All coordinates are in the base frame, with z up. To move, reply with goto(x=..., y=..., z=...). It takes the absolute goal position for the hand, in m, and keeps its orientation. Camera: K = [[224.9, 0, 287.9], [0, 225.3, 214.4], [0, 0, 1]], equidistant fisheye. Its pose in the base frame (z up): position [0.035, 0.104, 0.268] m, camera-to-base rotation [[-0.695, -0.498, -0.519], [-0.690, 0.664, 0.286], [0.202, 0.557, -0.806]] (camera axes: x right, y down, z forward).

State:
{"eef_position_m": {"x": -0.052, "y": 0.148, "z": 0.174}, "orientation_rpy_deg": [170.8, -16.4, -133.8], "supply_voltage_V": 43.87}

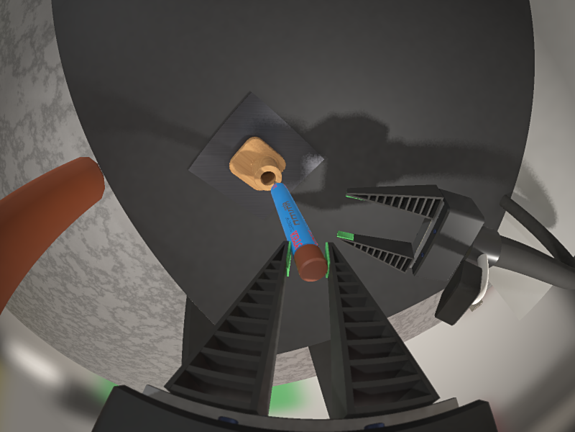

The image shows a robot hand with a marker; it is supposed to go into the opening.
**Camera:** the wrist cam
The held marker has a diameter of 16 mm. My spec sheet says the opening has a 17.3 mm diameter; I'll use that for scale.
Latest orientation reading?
[170.8, -16.4, -133.8]
